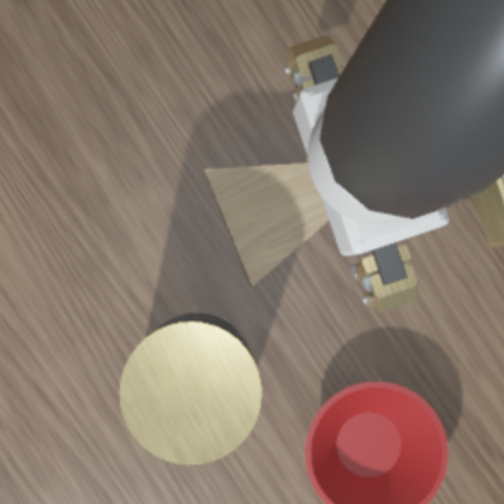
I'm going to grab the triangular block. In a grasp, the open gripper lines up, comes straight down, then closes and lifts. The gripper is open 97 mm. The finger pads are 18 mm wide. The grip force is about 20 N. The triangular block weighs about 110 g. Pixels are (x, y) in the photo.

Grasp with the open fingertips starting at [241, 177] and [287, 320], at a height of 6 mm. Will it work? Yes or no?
No
